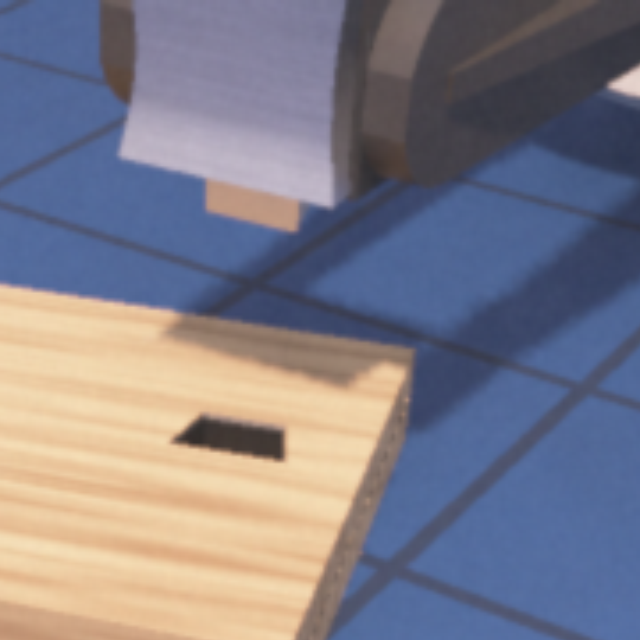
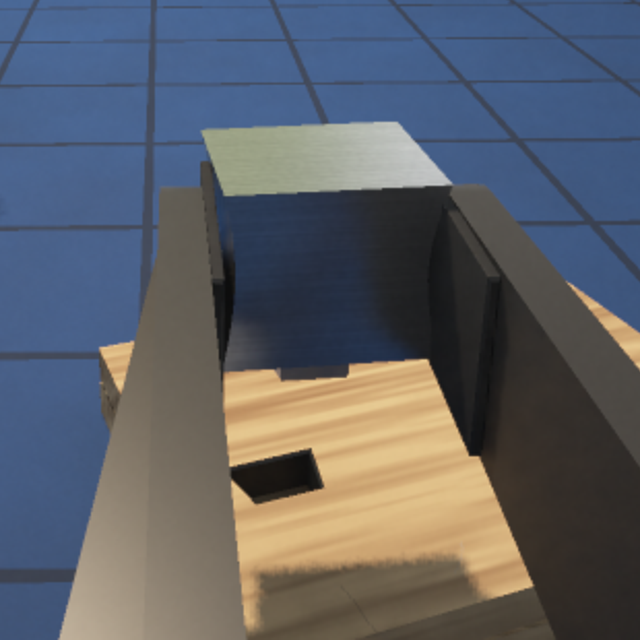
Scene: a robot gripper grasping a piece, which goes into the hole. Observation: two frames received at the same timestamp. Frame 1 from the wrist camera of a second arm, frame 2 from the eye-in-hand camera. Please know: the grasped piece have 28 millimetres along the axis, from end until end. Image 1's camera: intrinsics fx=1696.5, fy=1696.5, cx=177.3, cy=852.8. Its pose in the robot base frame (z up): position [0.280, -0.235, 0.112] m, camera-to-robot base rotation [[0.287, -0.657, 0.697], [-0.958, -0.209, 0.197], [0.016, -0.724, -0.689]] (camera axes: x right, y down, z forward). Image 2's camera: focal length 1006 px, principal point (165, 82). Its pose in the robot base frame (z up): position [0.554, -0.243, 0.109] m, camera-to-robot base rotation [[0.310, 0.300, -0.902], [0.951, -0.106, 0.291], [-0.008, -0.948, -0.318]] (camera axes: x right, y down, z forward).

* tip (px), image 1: (263, 212)
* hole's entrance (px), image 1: (235, 435)
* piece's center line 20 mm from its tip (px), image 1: (273, 16)
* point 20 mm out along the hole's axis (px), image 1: (242, 268)
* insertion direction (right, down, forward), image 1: [-0.02, 0.72, 0.69]
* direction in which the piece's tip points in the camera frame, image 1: [-0.02, 0.72, 0.69]
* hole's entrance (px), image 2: (278, 476)
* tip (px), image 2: (309, 366)
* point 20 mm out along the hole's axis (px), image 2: (282, 352)
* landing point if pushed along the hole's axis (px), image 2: (302, 515)
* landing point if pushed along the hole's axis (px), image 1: (253, 403)
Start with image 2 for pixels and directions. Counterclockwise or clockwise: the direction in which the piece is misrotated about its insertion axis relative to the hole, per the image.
clockwise
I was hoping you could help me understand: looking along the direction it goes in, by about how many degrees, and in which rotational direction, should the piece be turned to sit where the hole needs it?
13° counterclockwise
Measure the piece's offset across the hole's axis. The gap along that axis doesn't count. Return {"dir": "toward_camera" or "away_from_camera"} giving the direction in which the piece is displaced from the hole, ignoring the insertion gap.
{"dir": "toward_camera"}
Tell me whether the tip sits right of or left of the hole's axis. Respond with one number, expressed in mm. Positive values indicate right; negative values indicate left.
+3.4
